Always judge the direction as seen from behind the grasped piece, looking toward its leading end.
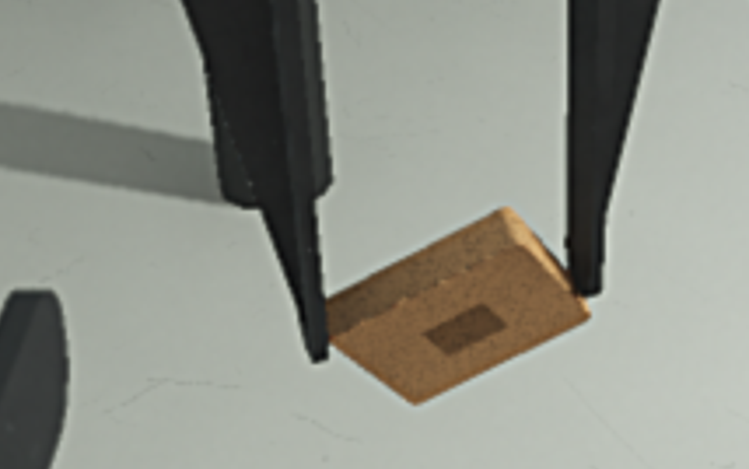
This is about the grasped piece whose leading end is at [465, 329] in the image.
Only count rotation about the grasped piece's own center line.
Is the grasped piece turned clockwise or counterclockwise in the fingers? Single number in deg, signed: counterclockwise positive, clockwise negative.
-29
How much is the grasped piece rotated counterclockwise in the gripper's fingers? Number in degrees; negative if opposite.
-29
